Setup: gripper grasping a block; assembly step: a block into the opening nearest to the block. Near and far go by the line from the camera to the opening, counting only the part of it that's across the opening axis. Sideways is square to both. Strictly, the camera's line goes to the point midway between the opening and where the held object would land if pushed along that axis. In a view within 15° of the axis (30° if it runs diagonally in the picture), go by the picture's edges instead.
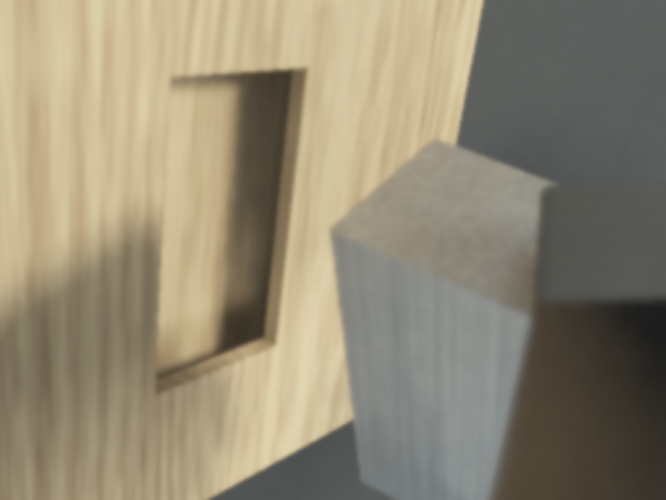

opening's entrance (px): (231, 231)
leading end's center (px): (390, 320)
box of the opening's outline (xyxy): [154, 67, 308, 396]
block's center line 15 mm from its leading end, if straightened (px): (478, 376)
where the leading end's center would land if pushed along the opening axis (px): (242, 226)
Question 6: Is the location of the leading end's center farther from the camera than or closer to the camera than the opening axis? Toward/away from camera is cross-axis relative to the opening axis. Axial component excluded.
farther
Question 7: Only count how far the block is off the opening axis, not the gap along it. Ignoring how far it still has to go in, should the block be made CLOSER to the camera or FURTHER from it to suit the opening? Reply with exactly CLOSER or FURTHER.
CLOSER
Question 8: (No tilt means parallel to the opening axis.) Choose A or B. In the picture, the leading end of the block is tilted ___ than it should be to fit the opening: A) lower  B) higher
A
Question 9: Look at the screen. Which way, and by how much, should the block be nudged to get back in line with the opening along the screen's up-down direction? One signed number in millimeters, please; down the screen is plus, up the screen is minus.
+1.5 mm
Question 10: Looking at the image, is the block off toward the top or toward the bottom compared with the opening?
It's off toward the top of the image.
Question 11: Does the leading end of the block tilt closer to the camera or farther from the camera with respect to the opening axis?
closer
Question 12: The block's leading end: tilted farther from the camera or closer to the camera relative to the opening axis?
closer
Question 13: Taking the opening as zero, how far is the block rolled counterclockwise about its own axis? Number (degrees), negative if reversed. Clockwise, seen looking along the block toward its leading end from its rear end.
+19
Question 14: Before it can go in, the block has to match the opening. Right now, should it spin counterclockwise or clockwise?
clockwise
